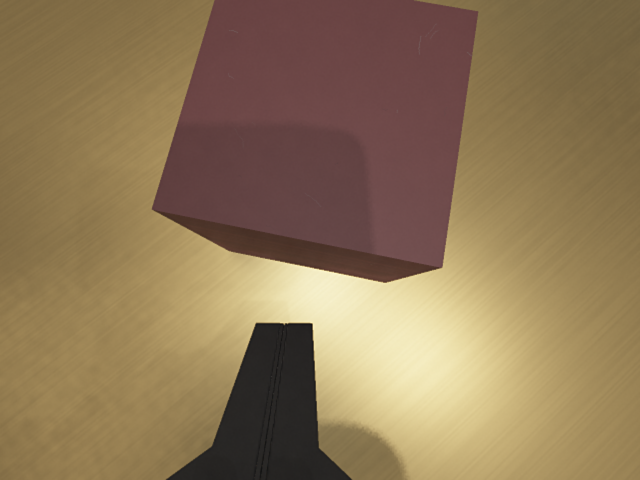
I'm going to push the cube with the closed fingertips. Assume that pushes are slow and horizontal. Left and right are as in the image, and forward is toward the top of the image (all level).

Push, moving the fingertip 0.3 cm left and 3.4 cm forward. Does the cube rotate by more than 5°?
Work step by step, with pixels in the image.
The push goes from (285, 341) to (277, 223).
In the image, it goes mostly up.
The center of mass is at (323, 161).
The push's line passes left of the center of mass.
Pushing up, left of the center of mass, turns it clockwise.
Answer: Yes
